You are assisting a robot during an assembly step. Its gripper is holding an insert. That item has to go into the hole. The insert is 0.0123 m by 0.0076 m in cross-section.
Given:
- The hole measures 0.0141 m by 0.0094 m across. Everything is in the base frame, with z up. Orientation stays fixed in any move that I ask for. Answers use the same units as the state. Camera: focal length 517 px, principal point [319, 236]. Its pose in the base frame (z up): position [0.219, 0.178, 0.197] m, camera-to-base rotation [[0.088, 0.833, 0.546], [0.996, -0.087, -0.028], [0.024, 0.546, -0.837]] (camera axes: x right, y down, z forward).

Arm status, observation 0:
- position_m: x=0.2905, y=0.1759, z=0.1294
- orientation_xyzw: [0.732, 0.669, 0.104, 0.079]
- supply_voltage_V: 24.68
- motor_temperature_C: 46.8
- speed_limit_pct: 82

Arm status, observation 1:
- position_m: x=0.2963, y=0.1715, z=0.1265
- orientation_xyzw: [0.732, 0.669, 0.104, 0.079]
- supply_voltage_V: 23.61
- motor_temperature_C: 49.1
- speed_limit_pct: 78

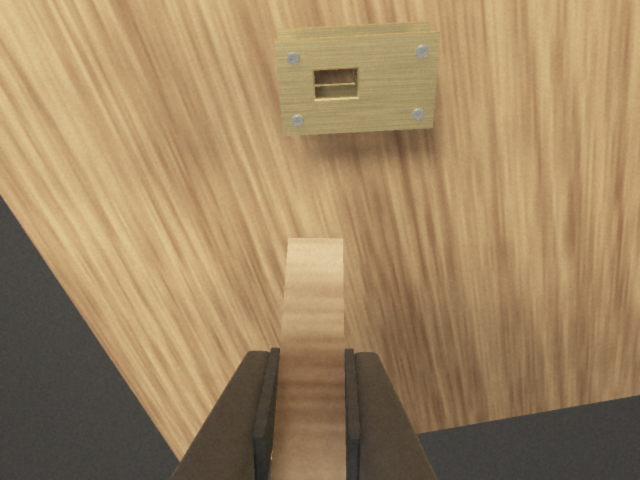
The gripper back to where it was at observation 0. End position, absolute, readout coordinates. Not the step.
x=0.2905, y=0.1759, z=0.1294
